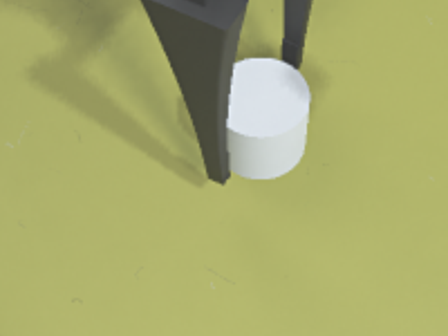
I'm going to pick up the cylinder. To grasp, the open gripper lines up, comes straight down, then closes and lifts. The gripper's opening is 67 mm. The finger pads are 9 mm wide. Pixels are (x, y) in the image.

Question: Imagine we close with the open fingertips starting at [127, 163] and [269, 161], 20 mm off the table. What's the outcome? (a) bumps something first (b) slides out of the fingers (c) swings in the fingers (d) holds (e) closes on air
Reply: a
